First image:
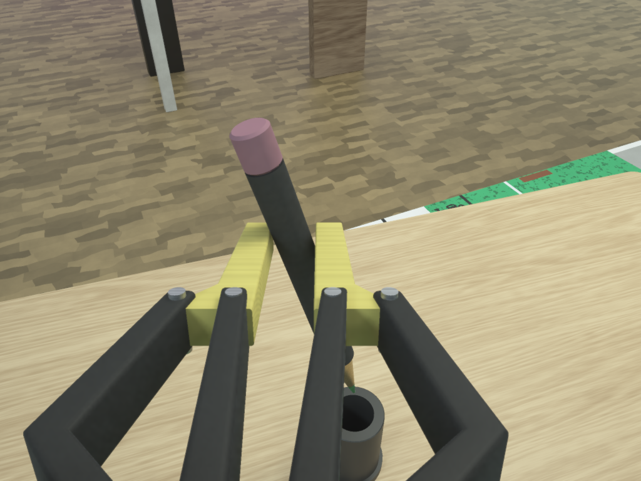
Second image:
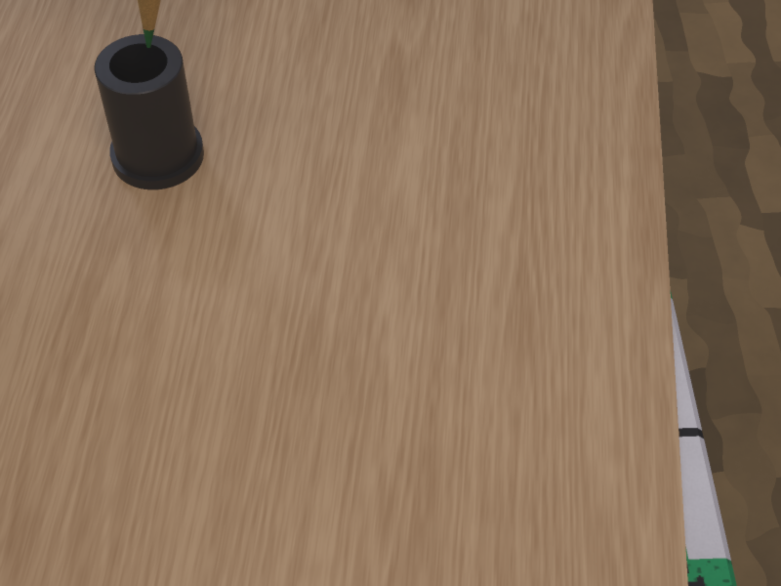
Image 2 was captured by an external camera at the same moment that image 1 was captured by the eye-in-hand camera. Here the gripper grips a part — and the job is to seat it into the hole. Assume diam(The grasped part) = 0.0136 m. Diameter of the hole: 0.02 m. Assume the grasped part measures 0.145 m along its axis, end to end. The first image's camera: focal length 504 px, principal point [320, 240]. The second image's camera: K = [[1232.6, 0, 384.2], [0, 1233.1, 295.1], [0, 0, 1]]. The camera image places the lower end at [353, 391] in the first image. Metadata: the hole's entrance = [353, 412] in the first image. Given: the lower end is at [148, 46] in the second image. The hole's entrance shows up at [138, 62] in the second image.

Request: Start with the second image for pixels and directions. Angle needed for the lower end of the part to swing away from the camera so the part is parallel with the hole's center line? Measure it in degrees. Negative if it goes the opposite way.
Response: +11

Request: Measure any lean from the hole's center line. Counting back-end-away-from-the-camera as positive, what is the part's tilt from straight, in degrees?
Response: 11 degrees

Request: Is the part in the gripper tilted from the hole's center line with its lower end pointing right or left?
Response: left

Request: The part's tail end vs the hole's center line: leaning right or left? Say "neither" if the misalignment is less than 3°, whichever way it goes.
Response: right

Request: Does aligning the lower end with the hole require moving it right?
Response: no

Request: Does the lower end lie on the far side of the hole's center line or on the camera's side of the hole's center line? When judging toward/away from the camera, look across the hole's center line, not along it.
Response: camera's side
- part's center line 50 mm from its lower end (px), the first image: [327, 324]
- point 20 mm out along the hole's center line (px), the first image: [355, 389]
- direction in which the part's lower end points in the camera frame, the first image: [0.27, 0.75, 0.60]
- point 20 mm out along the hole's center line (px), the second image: [128, 17]
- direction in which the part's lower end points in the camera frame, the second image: [-0.13, 0.77, 0.63]
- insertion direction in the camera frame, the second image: [0.00, 0.60, 0.80]
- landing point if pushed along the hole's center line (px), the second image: [152, 67]
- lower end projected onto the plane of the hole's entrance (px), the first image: [353, 402]

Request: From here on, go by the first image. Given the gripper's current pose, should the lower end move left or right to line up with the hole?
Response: right

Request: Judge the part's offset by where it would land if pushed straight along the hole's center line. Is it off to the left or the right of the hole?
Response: left
